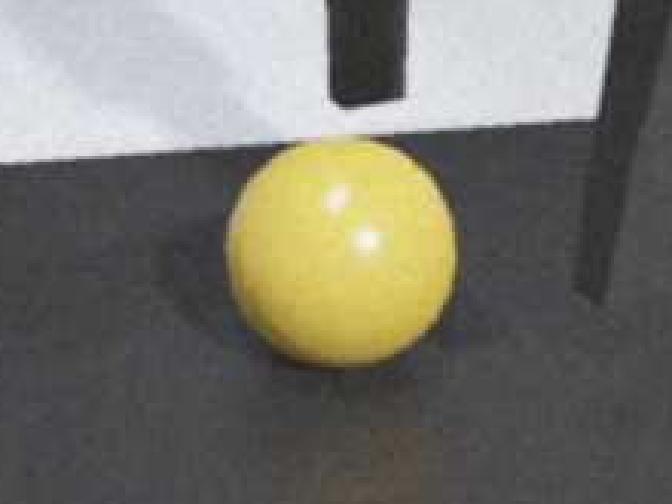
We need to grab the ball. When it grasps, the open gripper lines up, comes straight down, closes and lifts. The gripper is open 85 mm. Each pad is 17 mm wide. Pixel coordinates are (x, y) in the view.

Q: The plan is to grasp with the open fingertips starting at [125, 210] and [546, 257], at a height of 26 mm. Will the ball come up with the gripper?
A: Yes.
